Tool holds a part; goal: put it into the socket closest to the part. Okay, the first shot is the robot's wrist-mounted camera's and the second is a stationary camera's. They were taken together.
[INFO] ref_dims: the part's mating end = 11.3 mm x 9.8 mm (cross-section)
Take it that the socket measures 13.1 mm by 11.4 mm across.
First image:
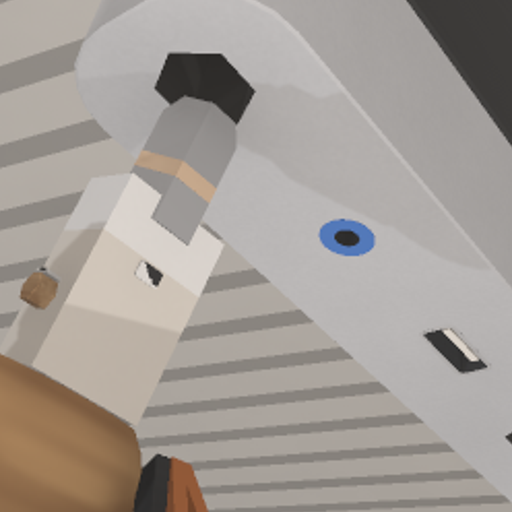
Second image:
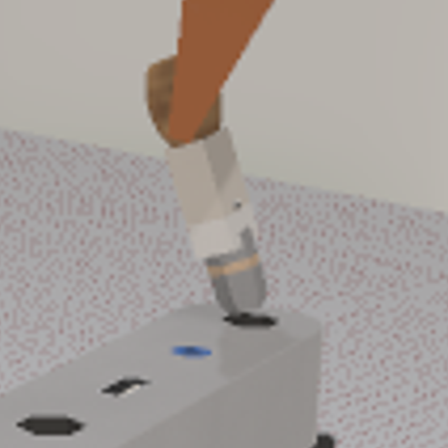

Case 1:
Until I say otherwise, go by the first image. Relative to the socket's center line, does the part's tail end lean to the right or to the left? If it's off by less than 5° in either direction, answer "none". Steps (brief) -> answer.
Tip at [207, 116]
50 mm back along its center line: [17, 486]
If it were straight, that would be at [94, 479]
The difference has a component of 74.3 px to the left
At about 9.88 px/mm, that's 74.3 / 9.88 = 7.5 mm
Its tail end leans asin(7.5 / 50) = 9° that way, so its tip points to the right
=> Left

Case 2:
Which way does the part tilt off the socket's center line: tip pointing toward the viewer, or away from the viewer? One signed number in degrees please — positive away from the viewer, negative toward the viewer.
-18

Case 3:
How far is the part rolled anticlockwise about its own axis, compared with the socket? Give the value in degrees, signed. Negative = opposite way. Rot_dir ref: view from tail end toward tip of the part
2

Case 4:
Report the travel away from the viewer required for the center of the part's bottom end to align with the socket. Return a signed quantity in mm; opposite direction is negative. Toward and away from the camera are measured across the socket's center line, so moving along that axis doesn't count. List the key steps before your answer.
The first image: tip at [207, 116], socket at [204, 89]
The second image: tip at [246, 309], socket at [250, 320]
Let g be the gap along the axis, d the offset away from the first image's camera, and s the offset to the right in the first image
s ≈ 1.3 mm
In the first image it looks 2.9 mm out along the axis: 0.71 g + 0.71 d - 0.01 s = 2.9
In the second image it looks 2.3 mm out along the axis: 0.97 g - 0.06 d - 0.24 s = 2.3
Solving: g = 2.8 mm, d = 1.3 mm
=> -1.3

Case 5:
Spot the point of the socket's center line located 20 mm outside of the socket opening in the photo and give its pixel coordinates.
[165, 211]

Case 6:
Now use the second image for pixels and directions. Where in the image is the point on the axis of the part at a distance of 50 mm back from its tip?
[180, 85]

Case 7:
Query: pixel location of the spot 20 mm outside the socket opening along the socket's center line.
[256, 230]

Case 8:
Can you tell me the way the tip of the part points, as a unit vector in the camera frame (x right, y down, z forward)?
[0.25, 0.95, 0.21]

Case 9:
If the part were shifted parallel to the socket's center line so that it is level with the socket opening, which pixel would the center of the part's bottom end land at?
[246, 321]

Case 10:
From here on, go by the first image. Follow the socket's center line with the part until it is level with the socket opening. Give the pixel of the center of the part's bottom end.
[212, 100]
